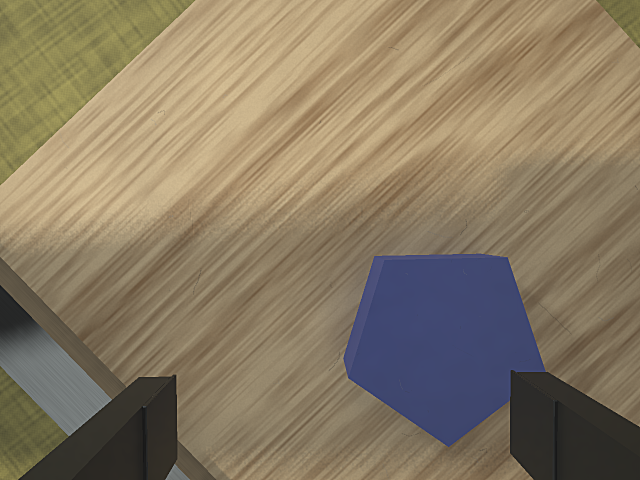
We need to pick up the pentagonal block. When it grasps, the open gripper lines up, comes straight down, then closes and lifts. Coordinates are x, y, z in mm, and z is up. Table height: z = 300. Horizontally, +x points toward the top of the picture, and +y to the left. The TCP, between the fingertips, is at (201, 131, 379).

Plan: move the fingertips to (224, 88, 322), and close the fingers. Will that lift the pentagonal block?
Yes

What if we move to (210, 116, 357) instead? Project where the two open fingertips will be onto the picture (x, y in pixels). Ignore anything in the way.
(248, 357) and (524, 353)
